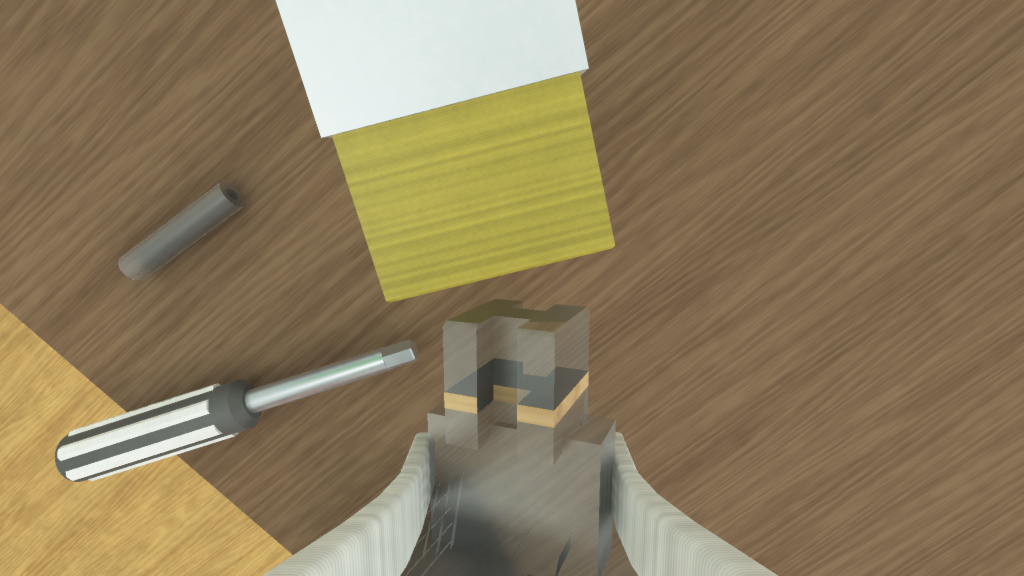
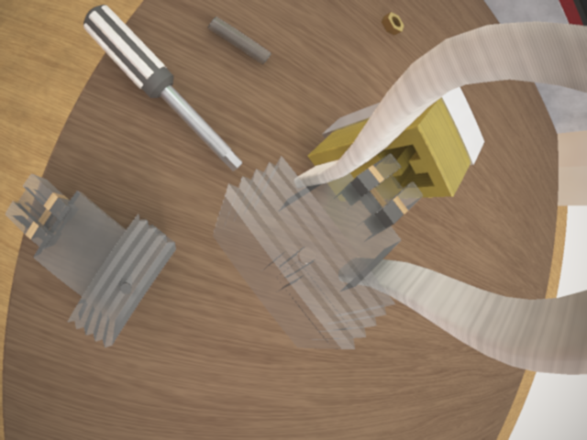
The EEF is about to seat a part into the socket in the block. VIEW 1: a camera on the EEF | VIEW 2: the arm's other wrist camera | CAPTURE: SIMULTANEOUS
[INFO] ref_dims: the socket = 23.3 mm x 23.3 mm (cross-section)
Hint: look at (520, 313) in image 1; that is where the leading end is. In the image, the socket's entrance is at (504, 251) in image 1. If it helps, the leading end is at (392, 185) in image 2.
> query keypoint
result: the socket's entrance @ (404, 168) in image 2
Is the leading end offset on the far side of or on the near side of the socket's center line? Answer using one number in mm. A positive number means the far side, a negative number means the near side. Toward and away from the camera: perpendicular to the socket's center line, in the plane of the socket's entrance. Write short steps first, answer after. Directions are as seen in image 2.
Image 2: leading end at (392, 185), socket at (404, 168)
Image 1: leading end at (520, 313), socket at (504, 251)
Let g be the gap along the axis, d the offset away from image 2's camera, and s the offset to the right in image 2
s ≈ 0.1 mm
In image 2 it looks 9.5 mm out along the axis: 0.75 g + 0.66 d = 9.5
In image 1 it looks 12.6 mm out along the axis: 0.98 g - 0.16 d + 0.12 s = 12.6
Solving: g = 12.8 mm, d = -0.2 mm
Answer: -0.2

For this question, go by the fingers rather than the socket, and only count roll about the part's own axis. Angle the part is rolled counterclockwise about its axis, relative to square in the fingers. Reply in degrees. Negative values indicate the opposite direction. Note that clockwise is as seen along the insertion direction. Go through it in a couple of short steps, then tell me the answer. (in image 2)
Across its leading end, its midline runs from (377, 166) to (407, 204)
Square in the fingers, that would run from (384, 163) to (400, 206)
So it's rolled about 23° counterclockwise
Answer: 23

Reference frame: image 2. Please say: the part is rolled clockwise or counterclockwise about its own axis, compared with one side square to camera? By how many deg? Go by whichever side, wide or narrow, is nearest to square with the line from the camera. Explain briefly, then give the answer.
Across its leading end, its midline runs from (377, 166) to (407, 204)
Square to the camera, that would run from (377, 167) to (407, 204)
So it's rolled about 1° clockwise
Answer: 1° clockwise

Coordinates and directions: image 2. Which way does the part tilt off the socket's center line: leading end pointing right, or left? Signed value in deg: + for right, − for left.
9

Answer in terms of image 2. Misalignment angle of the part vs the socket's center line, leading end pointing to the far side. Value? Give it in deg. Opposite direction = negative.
12

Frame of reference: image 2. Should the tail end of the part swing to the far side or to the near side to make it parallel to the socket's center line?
far side

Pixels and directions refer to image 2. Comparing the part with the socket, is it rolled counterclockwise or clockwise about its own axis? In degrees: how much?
23° counterclockwise

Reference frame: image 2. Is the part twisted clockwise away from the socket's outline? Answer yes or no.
No
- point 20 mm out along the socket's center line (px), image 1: (528, 345)
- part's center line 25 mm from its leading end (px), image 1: (520, 430)
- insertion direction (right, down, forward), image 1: [-0.24, -0.94, -0.26]
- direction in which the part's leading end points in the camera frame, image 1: [0.00, -0.98, -0.18]
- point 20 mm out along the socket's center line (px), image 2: (384, 195)
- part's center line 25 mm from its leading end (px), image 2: (359, 212)
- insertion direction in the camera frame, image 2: [0.64, -0.69, 0.34]
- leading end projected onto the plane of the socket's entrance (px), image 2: (405, 168)
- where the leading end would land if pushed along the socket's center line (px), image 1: (504, 252)
